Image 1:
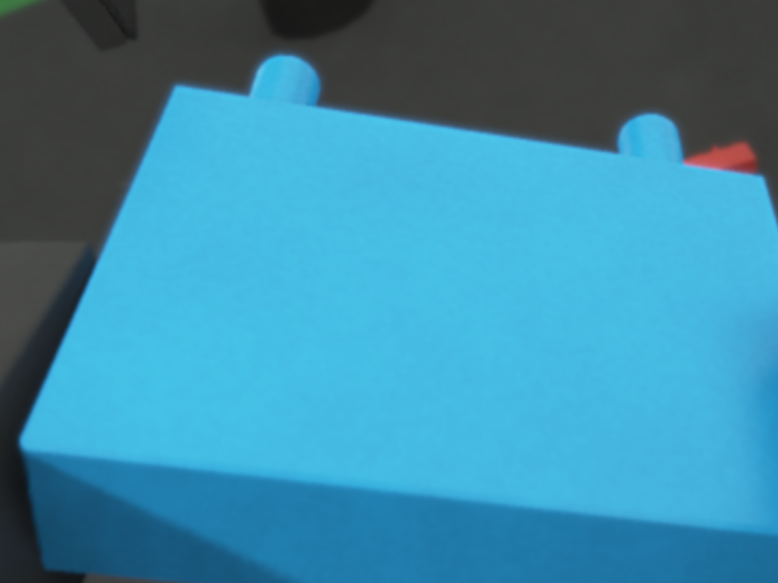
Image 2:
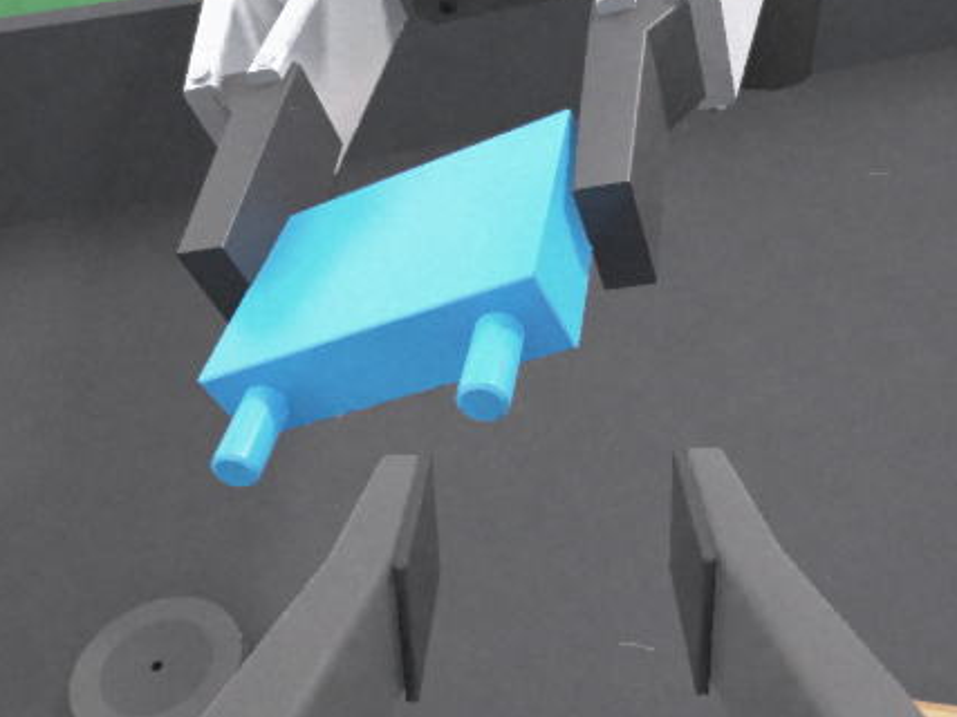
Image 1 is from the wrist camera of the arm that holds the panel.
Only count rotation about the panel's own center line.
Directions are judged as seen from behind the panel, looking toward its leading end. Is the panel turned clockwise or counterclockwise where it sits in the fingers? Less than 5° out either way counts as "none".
clockwise

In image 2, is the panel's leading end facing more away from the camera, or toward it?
toward

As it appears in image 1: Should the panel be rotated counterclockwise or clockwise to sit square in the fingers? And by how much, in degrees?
11° counterclockwise

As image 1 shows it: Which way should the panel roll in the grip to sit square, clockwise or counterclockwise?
counterclockwise

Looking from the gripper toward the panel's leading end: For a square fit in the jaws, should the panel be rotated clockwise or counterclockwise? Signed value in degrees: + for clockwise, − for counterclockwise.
-11
